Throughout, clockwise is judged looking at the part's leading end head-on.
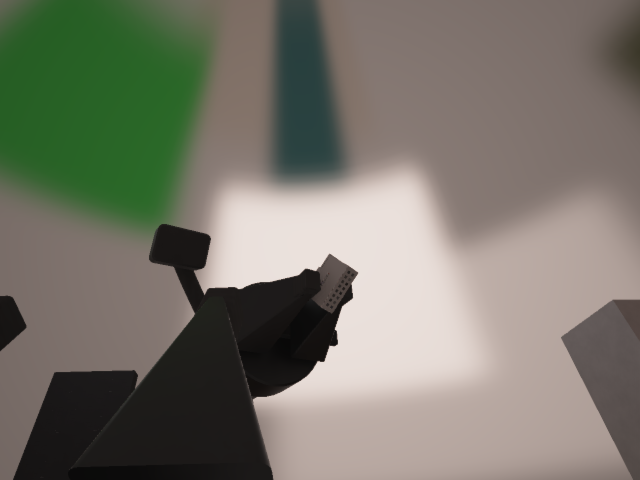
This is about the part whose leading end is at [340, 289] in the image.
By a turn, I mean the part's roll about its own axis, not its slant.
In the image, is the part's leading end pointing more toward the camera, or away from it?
toward
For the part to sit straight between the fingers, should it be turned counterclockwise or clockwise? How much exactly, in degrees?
counterclockwise, 16°
